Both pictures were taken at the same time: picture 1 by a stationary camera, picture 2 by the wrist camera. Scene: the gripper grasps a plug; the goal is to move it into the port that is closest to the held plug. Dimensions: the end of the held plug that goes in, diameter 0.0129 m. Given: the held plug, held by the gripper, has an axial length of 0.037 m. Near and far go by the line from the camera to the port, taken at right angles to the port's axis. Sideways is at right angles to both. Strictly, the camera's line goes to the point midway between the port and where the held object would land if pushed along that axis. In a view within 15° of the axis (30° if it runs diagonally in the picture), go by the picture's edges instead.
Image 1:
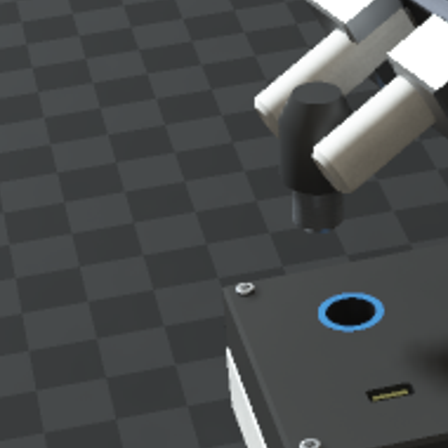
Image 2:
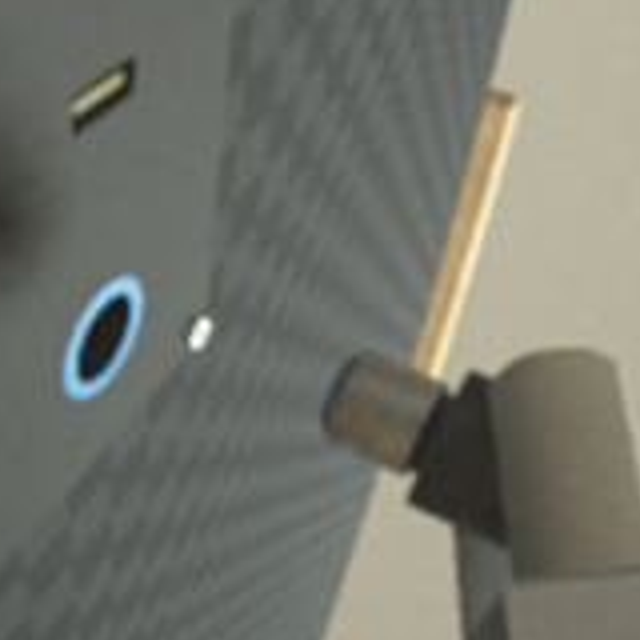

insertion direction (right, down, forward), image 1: [0.09, 0.84, 0.53]
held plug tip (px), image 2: (337, 389)
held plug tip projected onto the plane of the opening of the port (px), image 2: (135, 299)
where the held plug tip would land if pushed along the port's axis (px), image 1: (325, 320)
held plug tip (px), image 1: (318, 224)
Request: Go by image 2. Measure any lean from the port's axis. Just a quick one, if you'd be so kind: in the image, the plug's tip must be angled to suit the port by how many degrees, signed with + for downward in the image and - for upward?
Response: +3°
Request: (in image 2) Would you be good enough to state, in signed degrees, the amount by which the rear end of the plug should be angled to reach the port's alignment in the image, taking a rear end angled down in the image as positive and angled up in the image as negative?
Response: -3°
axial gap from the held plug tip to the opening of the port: 29.6 mm
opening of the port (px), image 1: (350, 311)
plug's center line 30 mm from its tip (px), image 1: (316, 118)
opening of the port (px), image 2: (104, 338)
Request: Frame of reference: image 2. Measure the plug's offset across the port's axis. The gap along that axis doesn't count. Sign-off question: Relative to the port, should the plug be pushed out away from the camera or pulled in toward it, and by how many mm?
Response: In toward the camera, 3.5 mm
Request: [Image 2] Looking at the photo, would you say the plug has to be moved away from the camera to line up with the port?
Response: No
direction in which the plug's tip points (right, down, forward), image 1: [0.03, 0.86, 0.51]
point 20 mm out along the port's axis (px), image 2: (240, 404)
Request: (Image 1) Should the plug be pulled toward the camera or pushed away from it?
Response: pushed
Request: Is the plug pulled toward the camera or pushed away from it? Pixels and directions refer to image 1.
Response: pulled
